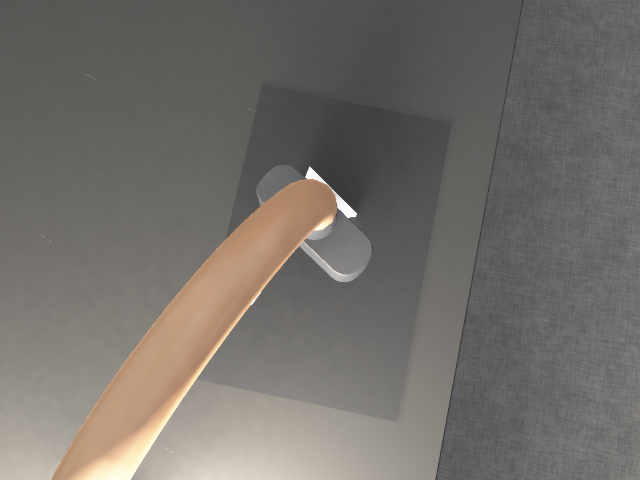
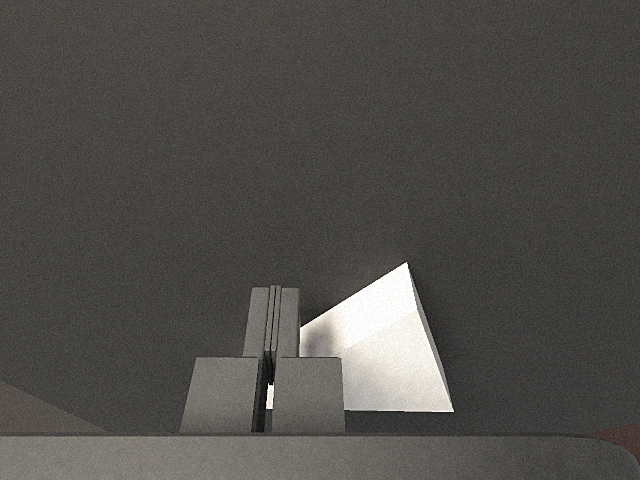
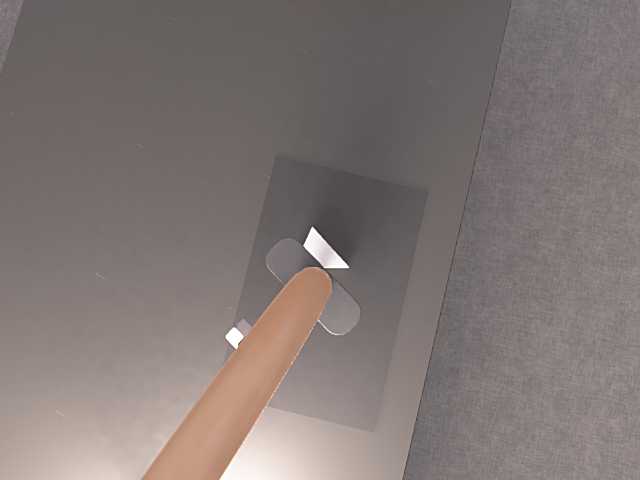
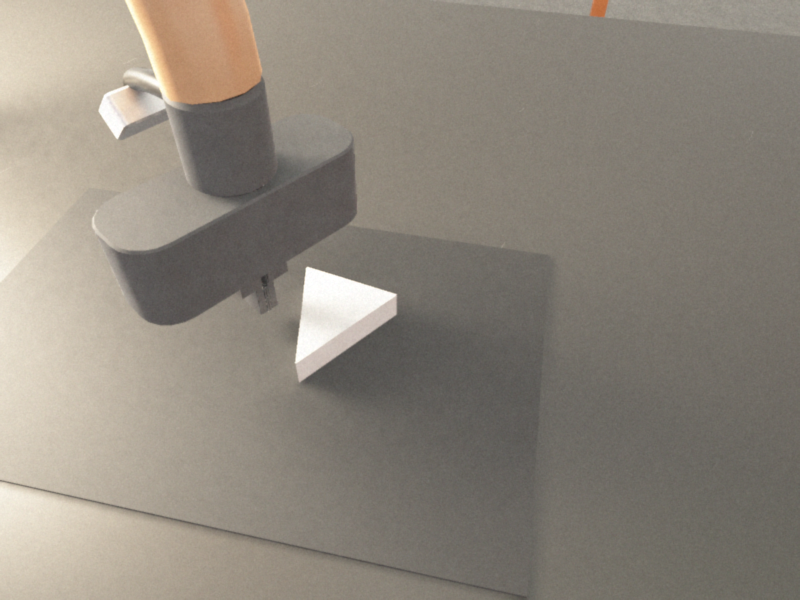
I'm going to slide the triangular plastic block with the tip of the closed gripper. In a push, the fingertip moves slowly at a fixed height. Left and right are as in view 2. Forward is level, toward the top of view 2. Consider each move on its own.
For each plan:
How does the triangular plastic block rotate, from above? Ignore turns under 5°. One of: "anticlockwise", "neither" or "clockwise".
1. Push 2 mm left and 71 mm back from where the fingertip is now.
anticlockwise
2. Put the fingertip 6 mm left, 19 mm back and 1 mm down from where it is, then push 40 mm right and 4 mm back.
clockwise
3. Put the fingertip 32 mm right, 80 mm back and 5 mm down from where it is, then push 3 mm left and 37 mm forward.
neither
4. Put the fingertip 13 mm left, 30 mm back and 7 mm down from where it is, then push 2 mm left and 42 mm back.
anticlockwise
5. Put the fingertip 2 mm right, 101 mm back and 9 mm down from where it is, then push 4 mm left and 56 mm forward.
clockwise
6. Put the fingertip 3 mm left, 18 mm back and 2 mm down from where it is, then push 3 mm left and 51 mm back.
anticlockwise
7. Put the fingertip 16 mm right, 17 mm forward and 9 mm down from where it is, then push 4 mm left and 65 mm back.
anticlockwise
